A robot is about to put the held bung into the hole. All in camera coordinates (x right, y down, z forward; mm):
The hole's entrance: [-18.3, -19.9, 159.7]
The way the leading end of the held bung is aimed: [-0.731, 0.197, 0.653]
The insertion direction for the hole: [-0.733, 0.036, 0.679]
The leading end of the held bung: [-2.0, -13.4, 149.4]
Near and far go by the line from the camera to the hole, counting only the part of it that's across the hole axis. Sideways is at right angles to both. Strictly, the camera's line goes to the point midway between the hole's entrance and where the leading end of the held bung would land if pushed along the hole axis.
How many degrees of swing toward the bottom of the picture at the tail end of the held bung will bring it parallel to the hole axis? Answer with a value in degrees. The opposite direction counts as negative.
+9.0
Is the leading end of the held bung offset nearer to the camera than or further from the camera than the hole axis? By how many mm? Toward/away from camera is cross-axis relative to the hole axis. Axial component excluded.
further, 2.1 mm
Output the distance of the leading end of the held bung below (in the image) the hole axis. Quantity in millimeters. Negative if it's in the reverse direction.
+7.6
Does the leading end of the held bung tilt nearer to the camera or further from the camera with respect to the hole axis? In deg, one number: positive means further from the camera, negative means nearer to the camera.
-2.8
